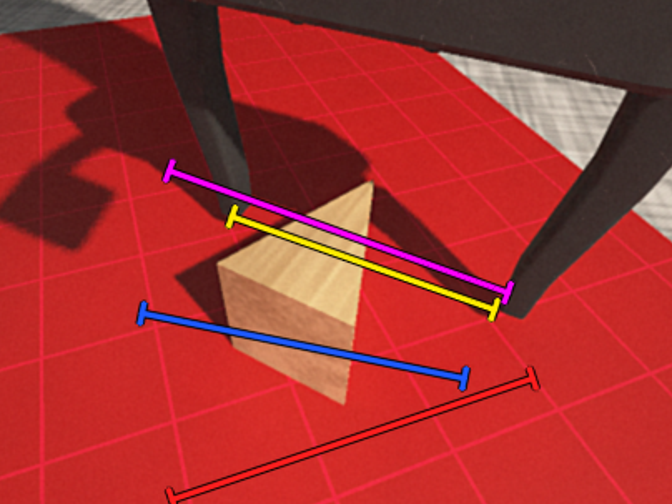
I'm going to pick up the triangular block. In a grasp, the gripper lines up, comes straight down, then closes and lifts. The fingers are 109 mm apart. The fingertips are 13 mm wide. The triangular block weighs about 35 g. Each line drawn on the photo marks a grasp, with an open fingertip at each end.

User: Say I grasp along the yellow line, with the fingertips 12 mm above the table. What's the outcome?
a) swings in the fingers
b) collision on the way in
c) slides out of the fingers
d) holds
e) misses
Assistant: d
